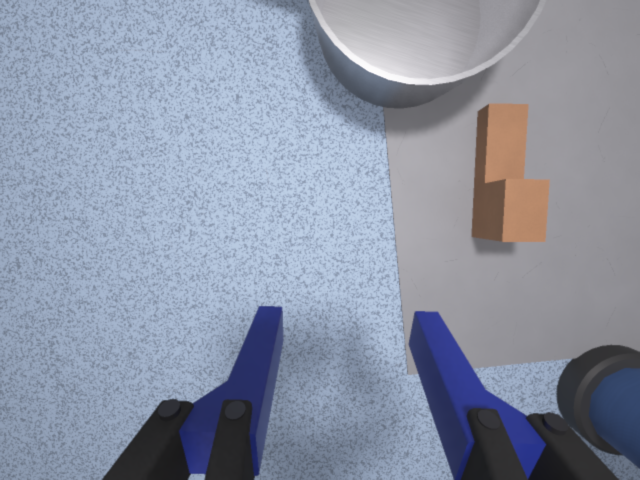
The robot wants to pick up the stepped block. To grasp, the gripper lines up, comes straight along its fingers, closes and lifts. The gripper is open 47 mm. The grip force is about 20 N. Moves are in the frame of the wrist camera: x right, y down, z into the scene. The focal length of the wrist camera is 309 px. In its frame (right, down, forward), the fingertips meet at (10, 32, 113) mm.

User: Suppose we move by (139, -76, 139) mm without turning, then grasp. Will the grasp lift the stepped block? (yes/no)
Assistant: yes

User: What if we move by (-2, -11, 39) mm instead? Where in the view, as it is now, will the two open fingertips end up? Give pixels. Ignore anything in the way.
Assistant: (288, 279) and (383, 282)

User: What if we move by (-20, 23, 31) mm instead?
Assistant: (249, 355) and (349, 358)

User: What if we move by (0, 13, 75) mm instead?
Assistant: (297, 311) and (374, 314)

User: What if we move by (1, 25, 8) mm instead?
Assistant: (288, 382) and (408, 386)
